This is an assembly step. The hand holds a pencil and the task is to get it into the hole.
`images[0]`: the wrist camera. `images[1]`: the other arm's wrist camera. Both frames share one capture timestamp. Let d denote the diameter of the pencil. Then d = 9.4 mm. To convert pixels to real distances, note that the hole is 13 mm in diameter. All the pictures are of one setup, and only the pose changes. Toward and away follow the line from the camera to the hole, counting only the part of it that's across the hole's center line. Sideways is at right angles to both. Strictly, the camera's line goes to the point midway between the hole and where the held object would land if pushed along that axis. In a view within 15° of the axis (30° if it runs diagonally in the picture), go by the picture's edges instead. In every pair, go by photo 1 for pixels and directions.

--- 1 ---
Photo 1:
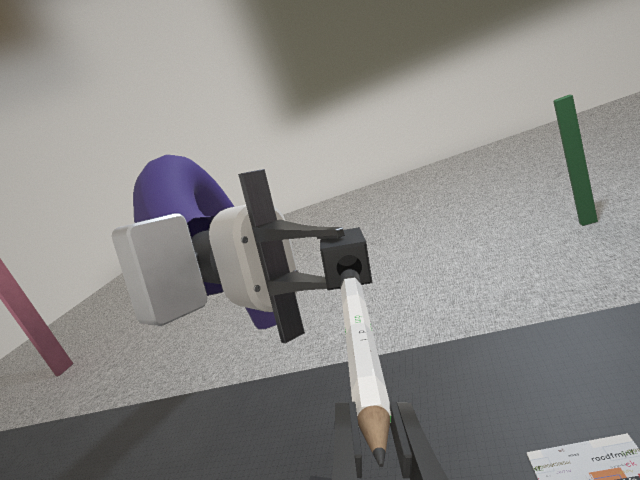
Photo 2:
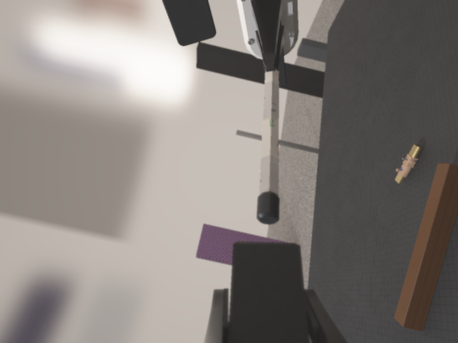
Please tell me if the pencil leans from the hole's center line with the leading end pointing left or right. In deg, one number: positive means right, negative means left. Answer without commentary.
+1
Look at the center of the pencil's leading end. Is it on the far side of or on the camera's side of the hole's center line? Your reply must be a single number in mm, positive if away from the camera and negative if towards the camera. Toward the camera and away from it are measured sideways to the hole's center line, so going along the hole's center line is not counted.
+1.0
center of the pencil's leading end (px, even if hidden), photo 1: x=349, y=278

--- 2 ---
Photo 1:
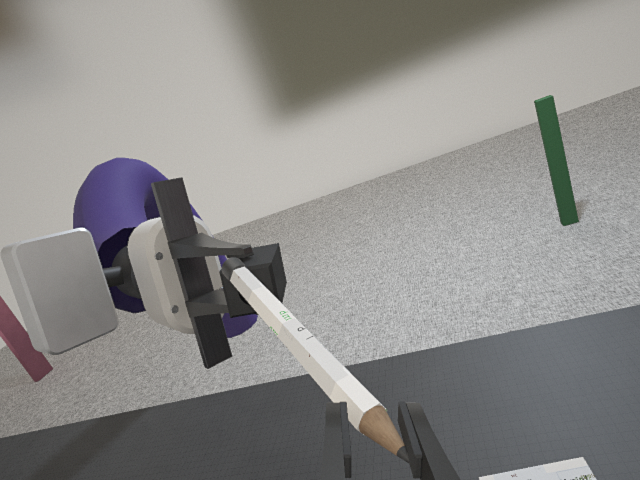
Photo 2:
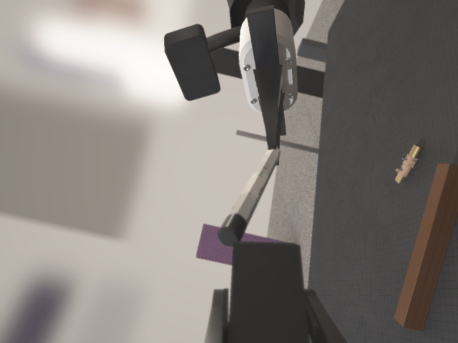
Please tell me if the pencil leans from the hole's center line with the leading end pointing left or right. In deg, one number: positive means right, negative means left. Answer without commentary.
-31
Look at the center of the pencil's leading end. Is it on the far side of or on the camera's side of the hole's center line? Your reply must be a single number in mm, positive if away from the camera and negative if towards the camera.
-6.9
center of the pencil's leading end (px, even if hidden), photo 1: x=231, y=266
